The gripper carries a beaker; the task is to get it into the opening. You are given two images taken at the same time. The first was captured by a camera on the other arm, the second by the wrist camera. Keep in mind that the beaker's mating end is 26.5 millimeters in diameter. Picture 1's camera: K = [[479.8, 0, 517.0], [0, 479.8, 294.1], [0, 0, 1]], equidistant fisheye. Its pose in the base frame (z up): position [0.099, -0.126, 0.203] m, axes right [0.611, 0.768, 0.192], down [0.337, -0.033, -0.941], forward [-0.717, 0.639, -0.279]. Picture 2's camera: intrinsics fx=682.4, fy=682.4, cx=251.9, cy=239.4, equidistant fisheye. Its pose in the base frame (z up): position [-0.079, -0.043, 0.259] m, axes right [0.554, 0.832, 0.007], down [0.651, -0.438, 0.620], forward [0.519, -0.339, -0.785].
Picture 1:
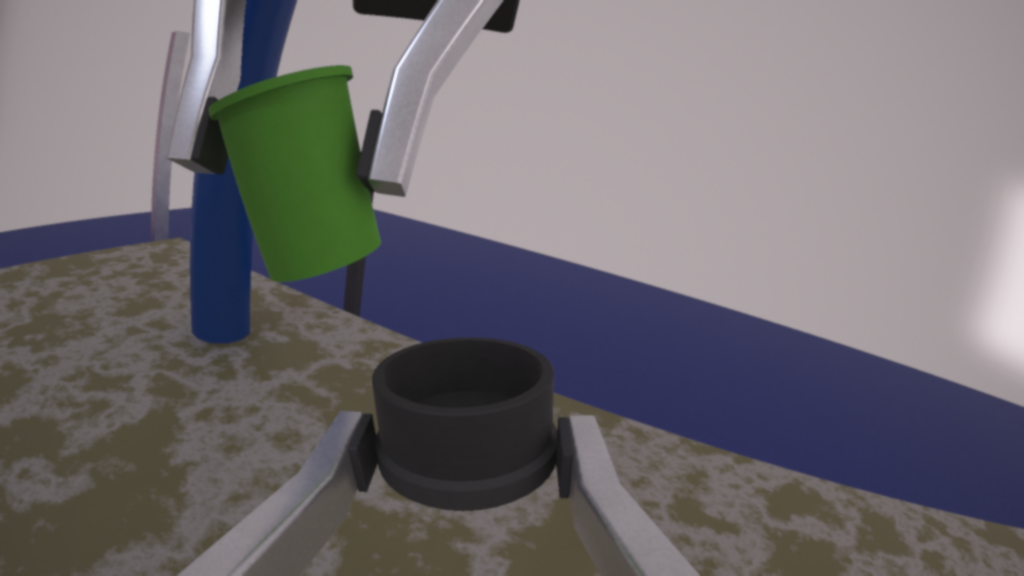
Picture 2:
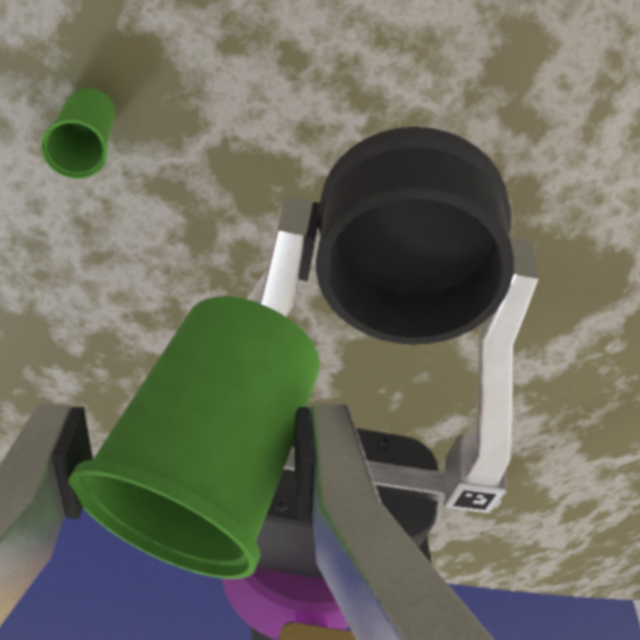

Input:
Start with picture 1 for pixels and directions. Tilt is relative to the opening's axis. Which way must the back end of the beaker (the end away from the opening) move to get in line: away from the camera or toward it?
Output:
Away from the camera
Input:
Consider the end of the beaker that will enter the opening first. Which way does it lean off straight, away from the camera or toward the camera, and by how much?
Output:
Away from the camera, 4.4°
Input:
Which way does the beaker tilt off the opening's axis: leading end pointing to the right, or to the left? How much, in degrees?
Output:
right, 11.8°
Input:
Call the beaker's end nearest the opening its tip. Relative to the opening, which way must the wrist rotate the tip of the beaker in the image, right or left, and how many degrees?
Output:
Left, 11.8 degrees
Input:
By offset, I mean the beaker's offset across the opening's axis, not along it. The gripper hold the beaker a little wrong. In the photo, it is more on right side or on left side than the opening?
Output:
Left side
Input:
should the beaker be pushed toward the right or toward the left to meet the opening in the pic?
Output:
toward the right
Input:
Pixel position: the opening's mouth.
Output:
(462, 368)
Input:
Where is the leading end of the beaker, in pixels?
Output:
(325, 257)
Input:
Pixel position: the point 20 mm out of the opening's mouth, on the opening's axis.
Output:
(459, 286)
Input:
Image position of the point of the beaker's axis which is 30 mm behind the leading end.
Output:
(289, 127)
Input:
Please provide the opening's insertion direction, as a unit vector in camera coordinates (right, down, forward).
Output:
[0.00, 0.96, 0.27]
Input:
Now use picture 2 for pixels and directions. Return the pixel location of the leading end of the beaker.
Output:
(251, 347)
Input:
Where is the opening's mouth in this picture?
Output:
(415, 273)
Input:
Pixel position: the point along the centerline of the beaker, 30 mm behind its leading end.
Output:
(182, 483)
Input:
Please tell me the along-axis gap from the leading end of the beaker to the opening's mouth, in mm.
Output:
27.3 mm
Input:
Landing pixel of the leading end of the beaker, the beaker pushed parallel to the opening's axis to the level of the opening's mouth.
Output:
(275, 258)
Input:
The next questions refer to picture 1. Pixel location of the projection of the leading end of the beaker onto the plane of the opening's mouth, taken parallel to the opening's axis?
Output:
(338, 370)
